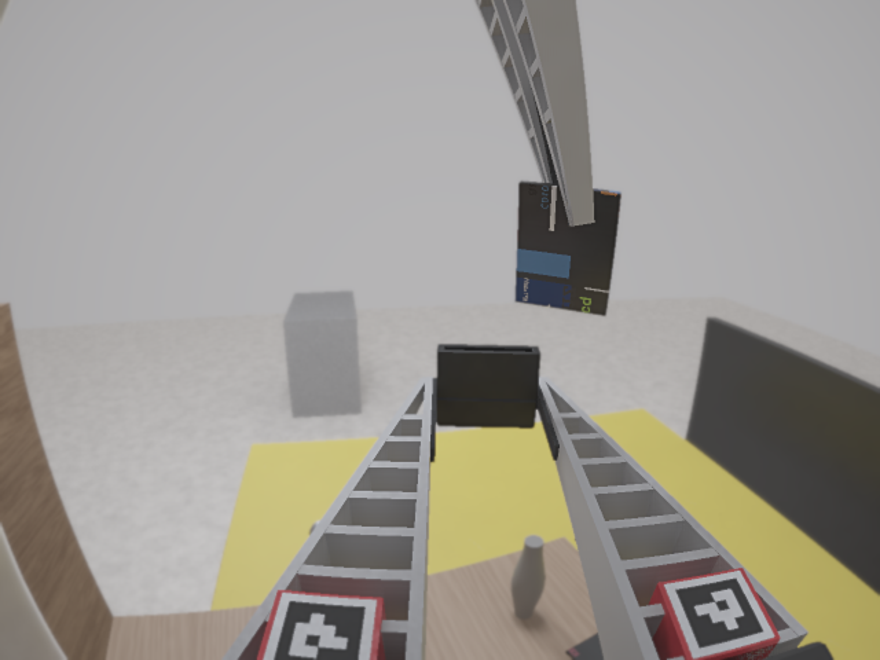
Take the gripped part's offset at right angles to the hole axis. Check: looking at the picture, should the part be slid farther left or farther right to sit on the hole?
Farther left

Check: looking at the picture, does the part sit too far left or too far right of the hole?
Too far right

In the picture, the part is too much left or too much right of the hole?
Too much right

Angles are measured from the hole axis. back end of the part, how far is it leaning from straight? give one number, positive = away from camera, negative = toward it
-14°

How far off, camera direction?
8 mm too close to the camera.

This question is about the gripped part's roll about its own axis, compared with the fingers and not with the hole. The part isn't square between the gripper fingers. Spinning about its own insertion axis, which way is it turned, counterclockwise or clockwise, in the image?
clockwise

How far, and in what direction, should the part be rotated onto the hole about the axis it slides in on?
18 degrees counterclockwise
